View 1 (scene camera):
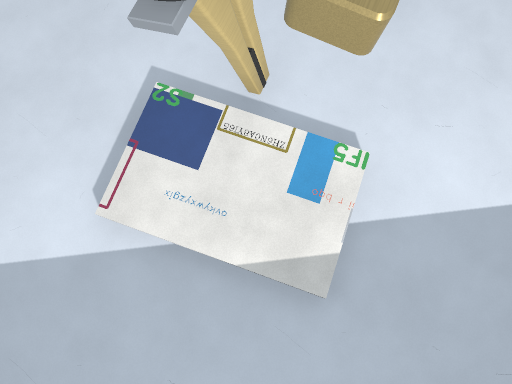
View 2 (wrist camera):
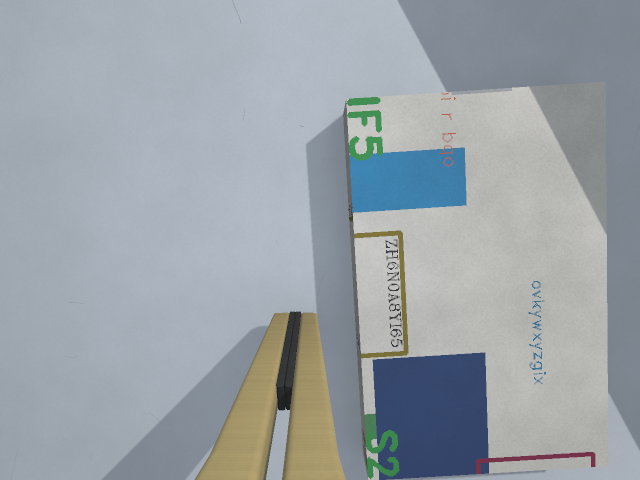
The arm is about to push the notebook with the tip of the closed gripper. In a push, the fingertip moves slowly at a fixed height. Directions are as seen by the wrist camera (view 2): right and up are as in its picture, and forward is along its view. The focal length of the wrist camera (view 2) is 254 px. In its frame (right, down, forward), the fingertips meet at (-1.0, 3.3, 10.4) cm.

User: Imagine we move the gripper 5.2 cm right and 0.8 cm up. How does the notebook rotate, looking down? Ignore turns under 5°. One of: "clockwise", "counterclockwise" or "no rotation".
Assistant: no rotation
